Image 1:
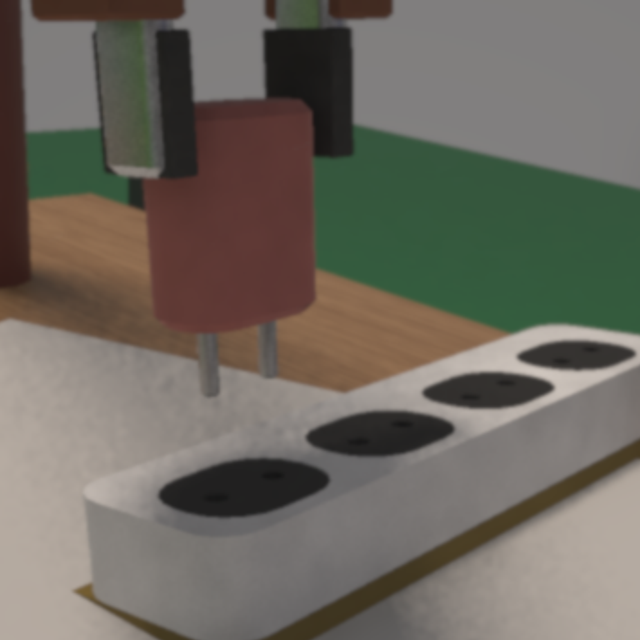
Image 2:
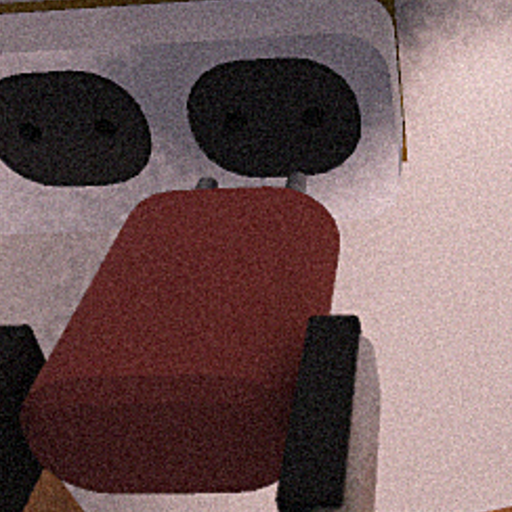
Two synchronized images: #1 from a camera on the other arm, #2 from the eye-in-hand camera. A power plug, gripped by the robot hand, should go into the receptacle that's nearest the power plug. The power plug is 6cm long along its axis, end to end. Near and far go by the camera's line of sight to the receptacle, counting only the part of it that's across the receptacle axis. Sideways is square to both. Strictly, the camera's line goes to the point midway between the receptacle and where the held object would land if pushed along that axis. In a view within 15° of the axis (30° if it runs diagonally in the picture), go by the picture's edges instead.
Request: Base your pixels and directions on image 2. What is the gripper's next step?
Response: It's lined up and straight, so slide it straight in.
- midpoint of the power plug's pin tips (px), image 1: (240,385)
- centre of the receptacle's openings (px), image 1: (245,485)
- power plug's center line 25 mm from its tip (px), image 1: (235,274)
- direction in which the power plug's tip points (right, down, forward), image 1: [0.01, 0.92, 0.39]
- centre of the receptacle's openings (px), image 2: (274,120)
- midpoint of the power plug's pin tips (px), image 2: (253,181)
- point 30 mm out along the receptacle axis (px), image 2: (246,199)
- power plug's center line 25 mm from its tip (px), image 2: (223,266)
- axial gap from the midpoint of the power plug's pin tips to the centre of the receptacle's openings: 24 mm
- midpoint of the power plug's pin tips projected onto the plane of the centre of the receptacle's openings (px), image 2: (274,120)
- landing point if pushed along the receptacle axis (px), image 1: (245,485)
